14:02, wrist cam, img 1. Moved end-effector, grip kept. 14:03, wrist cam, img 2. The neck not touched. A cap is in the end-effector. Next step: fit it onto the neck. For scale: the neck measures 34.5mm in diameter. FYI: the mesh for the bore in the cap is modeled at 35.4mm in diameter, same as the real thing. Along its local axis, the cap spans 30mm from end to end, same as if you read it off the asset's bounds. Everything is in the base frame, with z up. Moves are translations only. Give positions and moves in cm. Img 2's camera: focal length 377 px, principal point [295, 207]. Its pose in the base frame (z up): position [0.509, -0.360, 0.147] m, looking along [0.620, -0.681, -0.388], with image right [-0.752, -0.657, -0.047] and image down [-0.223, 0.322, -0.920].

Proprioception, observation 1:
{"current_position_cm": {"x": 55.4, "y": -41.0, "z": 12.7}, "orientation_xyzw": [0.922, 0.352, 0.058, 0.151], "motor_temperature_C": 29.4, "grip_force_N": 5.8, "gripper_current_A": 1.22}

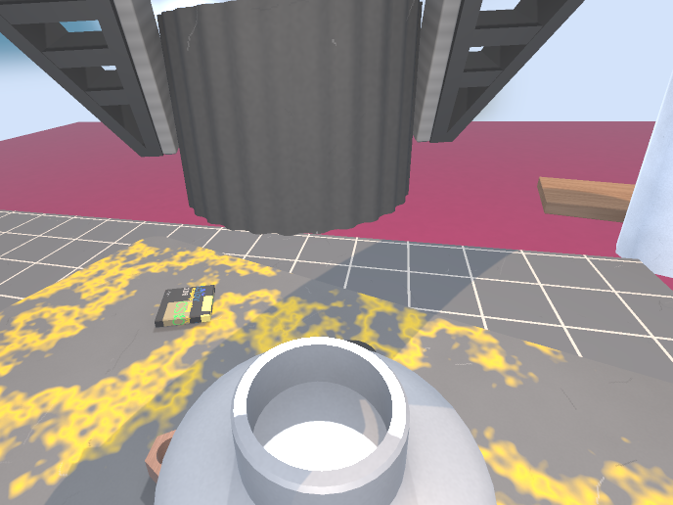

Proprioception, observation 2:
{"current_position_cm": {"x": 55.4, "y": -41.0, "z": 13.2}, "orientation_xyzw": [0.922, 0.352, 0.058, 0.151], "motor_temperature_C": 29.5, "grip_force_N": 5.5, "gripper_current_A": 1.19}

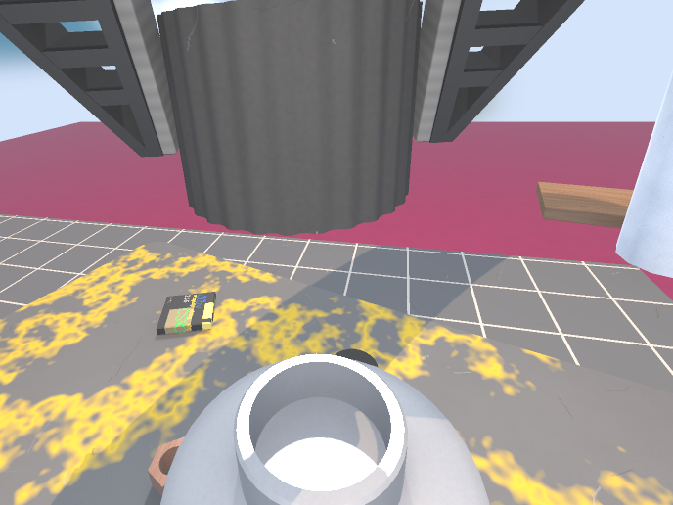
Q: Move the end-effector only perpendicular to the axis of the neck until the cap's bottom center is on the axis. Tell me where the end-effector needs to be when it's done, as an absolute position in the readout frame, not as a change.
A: {"x": 54.2, "y": -40.0, "z": 13.2}
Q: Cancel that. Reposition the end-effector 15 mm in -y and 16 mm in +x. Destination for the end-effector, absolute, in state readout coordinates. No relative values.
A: {"x": 57.0, "y": -42.5, "z": 13.2}
